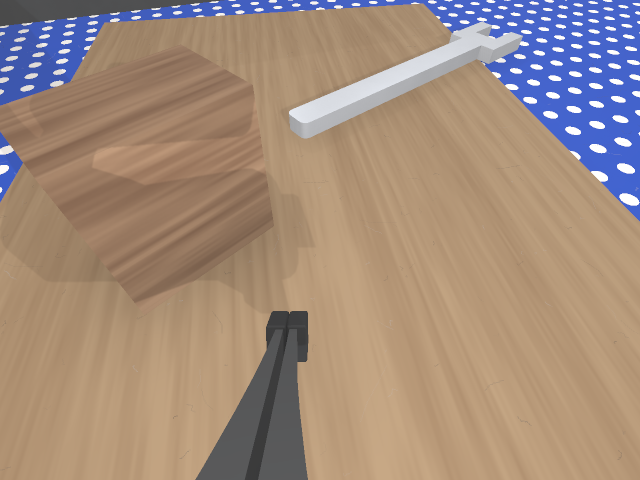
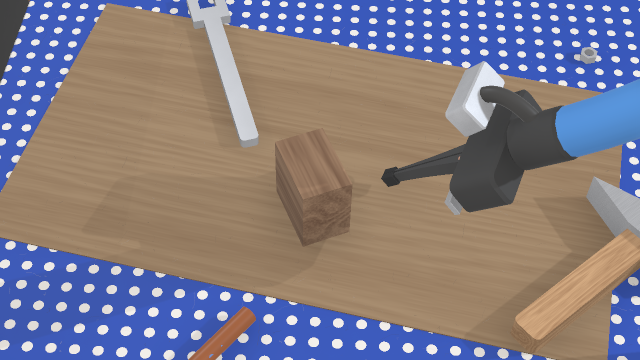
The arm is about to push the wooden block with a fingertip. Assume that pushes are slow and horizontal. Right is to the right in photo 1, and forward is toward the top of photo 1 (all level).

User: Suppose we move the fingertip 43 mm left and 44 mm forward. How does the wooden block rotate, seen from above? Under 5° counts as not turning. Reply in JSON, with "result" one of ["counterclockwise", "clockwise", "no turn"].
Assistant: {"result": "no turn"}
